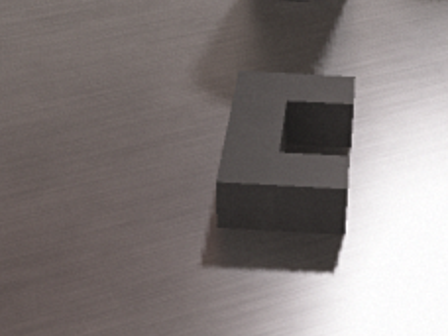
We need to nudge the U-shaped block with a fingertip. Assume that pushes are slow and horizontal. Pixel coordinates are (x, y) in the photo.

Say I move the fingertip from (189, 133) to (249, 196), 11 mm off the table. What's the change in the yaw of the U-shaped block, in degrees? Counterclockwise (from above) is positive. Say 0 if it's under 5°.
17
